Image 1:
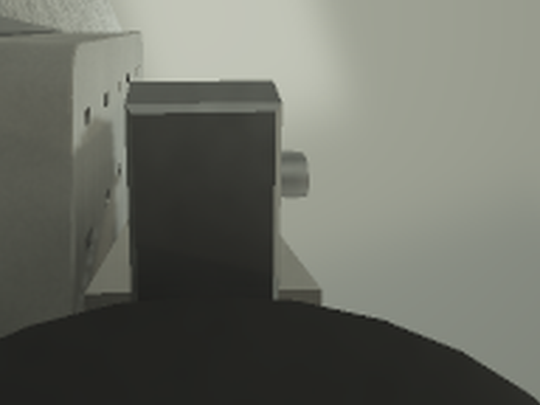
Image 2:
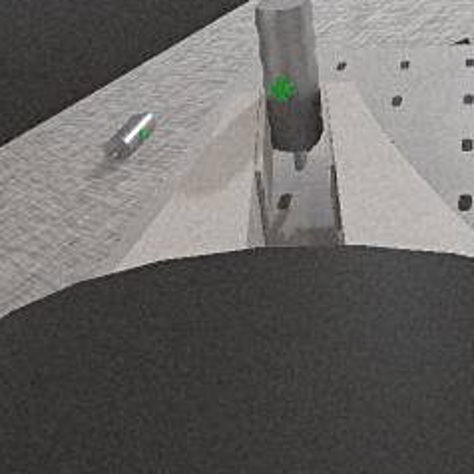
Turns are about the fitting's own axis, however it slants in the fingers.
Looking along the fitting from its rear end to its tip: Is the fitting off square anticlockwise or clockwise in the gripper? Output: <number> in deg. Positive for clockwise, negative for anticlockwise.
15

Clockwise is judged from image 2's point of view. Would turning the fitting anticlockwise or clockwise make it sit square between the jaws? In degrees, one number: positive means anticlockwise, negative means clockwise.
15
